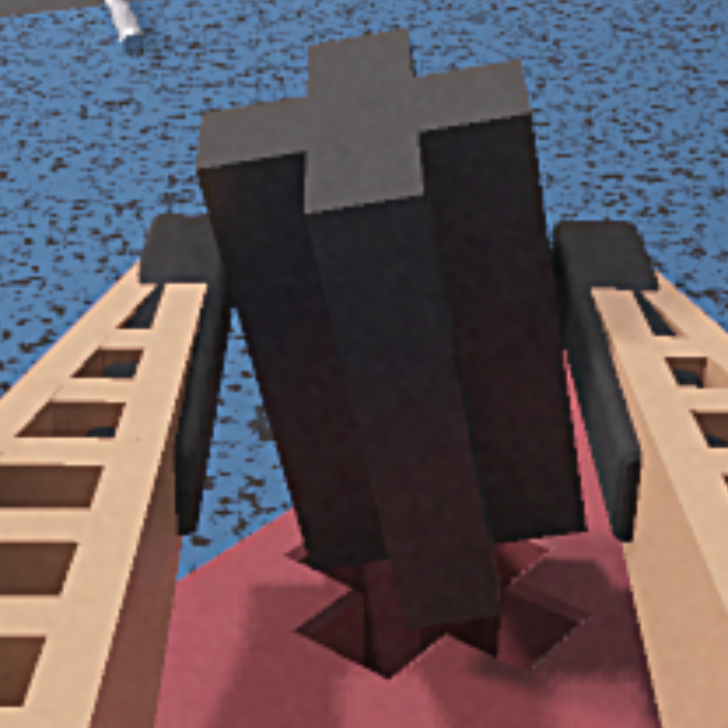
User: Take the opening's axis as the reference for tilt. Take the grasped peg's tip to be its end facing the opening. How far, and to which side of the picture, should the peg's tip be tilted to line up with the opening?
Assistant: 11° to the left

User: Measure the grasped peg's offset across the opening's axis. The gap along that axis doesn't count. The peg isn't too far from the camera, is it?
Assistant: Yes, it is.

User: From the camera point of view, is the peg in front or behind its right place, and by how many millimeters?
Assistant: Behind, 1 mm

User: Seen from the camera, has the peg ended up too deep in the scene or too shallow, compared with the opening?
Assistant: Too deep

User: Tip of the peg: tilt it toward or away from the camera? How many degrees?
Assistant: Toward, 12°

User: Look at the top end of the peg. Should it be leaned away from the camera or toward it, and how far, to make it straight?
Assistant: Away from the camera, 12 degrees

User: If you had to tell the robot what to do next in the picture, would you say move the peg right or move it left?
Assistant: I'd say move it left.

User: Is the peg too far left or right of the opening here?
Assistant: right
